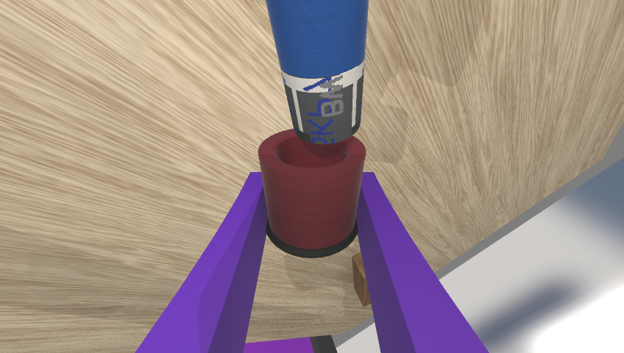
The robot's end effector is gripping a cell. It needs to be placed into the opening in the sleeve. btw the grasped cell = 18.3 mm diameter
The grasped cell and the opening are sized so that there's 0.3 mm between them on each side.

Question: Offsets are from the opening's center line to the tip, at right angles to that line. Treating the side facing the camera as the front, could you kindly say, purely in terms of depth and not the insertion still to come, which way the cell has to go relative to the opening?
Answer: Toward the front

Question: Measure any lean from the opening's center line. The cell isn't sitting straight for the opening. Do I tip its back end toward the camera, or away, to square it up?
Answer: Away

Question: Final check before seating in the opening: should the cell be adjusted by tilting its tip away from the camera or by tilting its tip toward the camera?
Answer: It should be adjusted by tilting its tip 15.6° toward the camera.

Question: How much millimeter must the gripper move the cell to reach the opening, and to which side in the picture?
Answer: 3.7 mm to the left

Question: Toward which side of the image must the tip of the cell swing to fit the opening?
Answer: Left

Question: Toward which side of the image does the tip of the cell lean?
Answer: Right

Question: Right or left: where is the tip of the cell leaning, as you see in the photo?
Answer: right
